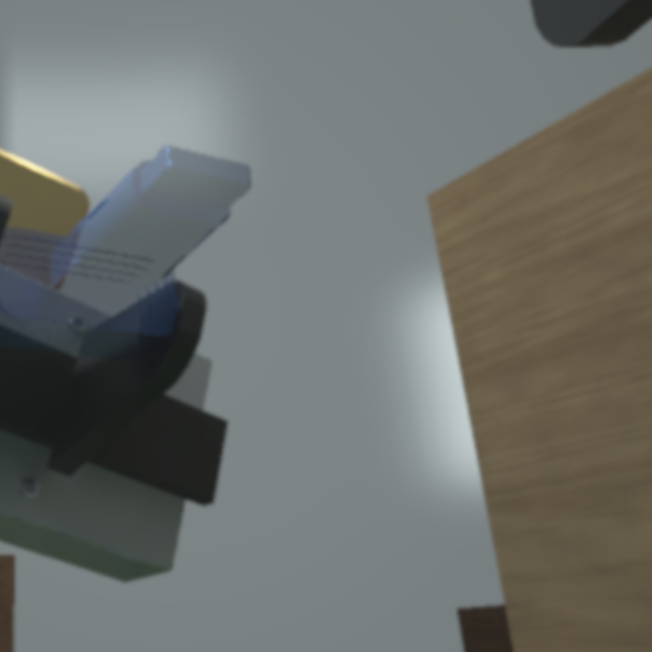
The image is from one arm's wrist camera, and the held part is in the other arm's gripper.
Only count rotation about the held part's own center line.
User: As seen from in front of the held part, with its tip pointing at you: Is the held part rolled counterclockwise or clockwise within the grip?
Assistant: Counterclockwise
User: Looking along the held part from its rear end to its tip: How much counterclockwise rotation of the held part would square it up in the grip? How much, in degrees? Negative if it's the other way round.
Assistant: 17
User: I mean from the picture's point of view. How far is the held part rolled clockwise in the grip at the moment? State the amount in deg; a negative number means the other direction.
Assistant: -17
